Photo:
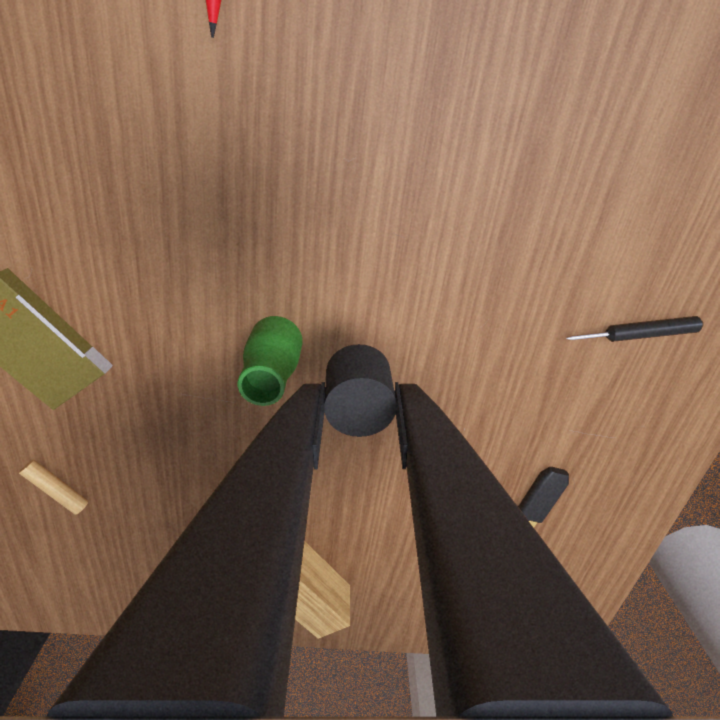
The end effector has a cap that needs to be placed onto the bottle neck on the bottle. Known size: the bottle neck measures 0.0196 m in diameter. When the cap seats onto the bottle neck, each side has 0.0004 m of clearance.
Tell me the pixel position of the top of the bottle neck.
(261, 386)

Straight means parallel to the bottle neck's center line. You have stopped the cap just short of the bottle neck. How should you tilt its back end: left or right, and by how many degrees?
Left, 2°

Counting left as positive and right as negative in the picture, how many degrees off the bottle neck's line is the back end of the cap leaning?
-2°

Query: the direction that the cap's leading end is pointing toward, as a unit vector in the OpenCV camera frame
[-0.04, -0.51, 0.86]

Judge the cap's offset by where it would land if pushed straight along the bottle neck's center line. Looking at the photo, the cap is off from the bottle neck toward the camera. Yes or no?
Yes

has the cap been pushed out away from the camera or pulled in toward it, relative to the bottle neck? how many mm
pulled in toward the camera, 21.7 mm

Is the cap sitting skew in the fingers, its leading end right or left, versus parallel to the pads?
Left

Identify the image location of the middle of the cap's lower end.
(358, 372)

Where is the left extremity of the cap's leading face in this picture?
(326, 367)

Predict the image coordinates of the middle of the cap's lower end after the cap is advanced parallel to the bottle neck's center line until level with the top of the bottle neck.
(357, 356)

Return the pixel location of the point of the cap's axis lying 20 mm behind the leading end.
(360, 403)

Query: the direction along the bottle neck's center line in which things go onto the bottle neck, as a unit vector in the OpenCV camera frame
[-0.01, -0.48, 0.88]
